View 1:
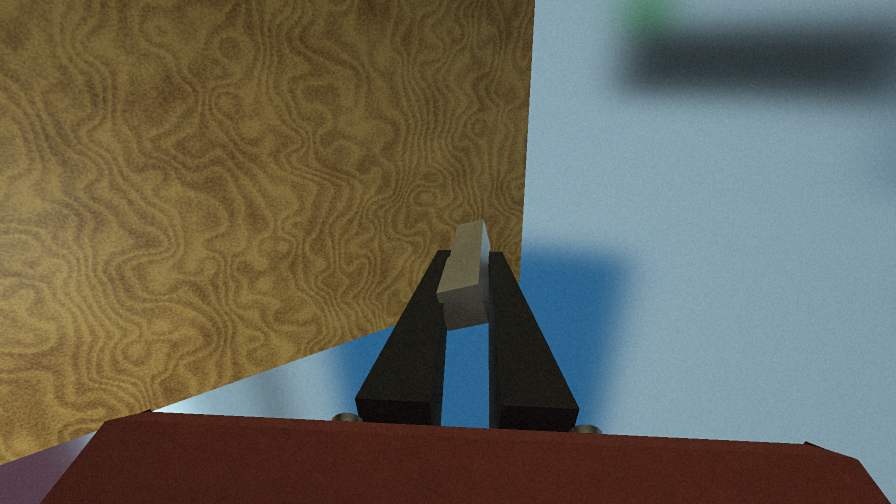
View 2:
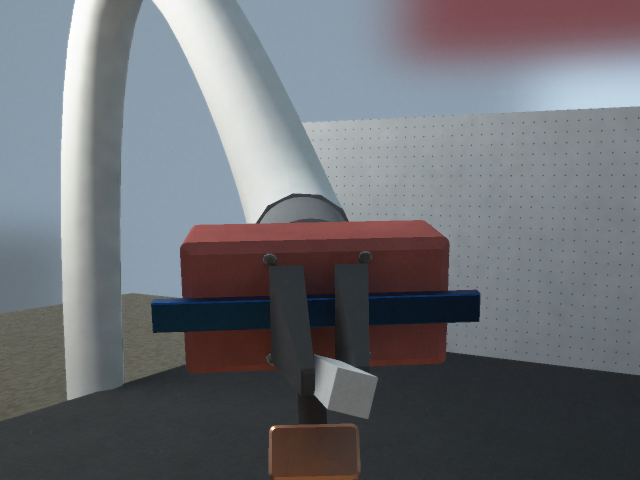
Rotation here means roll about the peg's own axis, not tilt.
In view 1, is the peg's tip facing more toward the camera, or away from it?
Away
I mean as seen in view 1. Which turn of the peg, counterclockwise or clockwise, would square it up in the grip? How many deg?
Clockwise, 16°
